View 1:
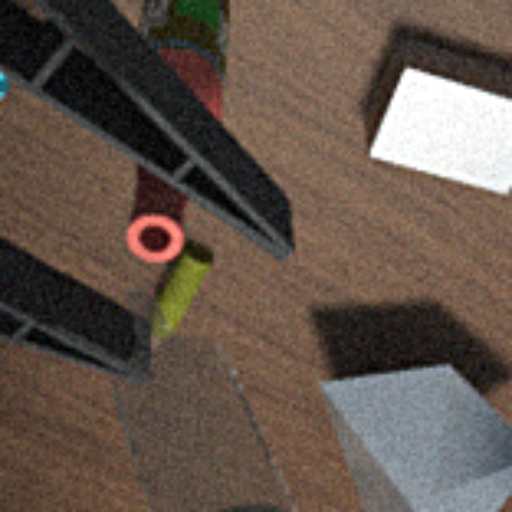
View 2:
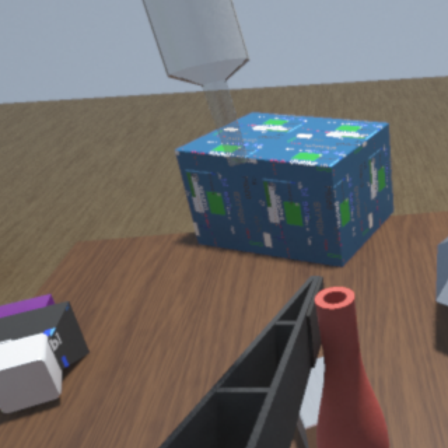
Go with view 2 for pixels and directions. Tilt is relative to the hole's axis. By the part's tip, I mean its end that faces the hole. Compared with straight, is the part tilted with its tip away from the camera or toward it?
It's tilted with its tip toward the camera.
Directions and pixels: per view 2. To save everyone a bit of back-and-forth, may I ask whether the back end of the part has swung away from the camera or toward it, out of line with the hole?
Away
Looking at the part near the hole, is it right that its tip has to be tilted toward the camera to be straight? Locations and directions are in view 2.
No
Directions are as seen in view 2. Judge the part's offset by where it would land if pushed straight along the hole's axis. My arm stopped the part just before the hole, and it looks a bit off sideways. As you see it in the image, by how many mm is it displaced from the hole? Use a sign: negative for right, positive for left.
+17.1 mm
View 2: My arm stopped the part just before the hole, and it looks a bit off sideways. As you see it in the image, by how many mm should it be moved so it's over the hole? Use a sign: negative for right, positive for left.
-17.1 mm
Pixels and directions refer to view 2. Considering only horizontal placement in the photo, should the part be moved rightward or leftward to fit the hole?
It should be moved rightward.
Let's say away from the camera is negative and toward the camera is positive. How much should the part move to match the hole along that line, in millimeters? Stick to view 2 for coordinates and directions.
-6.5 mm
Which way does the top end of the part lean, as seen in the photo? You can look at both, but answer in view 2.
Left
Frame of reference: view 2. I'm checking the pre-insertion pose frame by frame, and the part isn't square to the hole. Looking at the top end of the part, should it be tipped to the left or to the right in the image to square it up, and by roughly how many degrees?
To the right, about 7.4°
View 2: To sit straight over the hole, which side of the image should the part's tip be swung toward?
Left
